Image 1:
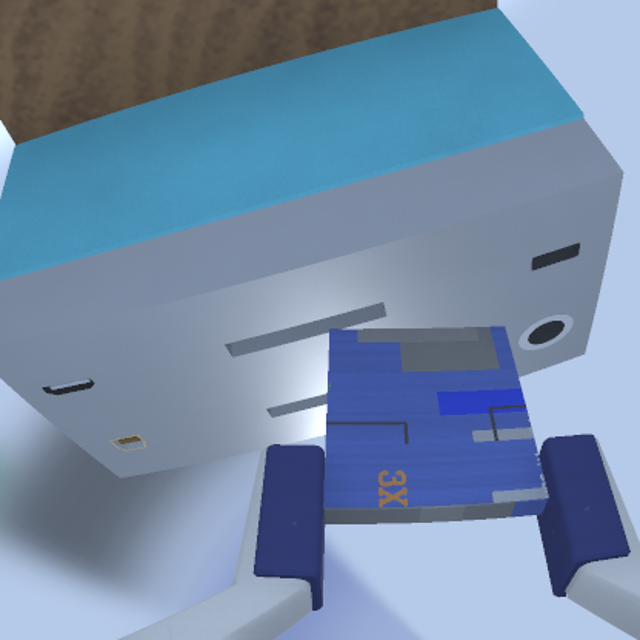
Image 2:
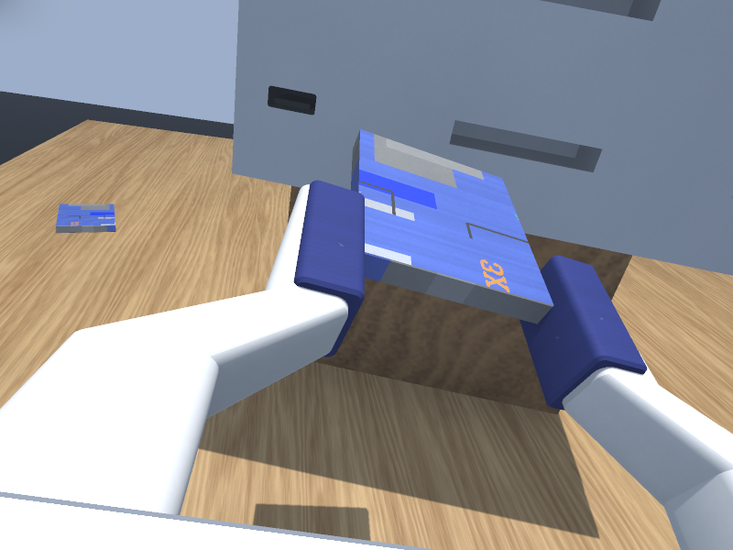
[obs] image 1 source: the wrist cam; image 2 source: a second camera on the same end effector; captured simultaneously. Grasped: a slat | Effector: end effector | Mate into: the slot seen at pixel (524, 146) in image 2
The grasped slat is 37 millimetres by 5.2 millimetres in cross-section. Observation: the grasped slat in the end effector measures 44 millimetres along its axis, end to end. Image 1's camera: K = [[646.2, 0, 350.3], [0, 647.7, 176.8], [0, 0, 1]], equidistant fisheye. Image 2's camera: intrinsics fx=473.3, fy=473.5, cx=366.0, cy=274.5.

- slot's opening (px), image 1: (306, 331)
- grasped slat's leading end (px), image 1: (417, 336)
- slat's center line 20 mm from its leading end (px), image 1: (425, 408)
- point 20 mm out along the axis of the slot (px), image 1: (322, 406)
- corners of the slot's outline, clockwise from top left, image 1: (224, 344), (383, 301), (386, 316), (232, 357)
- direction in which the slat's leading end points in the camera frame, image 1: [0.00, -0.49, 0.87]
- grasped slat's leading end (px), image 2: (429, 163)
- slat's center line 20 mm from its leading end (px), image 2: (438, 211)
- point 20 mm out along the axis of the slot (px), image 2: (540, 164)
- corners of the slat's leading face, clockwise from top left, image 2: (360, 128), (502, 177), (491, 195), (352, 148)
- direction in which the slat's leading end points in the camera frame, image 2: [0.00, -0.67, 0.74]
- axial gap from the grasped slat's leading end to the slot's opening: 13.3 mm
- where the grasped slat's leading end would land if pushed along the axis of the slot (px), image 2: (429, 152)
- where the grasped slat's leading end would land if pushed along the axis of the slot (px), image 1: (401, 288)
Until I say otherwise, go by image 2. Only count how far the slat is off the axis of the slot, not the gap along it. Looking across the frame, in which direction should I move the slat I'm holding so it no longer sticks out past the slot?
To the right.
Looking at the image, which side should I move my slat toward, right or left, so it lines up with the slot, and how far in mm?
Right, 24.2 mm
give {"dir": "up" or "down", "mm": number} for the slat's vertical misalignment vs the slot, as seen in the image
{"dir": "down", "mm": 2.1}
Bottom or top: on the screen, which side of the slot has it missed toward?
bottom
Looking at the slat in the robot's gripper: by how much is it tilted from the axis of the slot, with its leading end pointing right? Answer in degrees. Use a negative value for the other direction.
-7
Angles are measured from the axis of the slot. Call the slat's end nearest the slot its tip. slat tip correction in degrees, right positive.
7
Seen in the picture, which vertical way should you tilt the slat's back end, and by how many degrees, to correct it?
Up, 16°
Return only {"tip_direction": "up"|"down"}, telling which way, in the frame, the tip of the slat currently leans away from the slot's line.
{"tip_direction": "up"}
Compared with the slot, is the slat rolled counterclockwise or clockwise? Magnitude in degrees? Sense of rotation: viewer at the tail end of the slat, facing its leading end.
11° clockwise
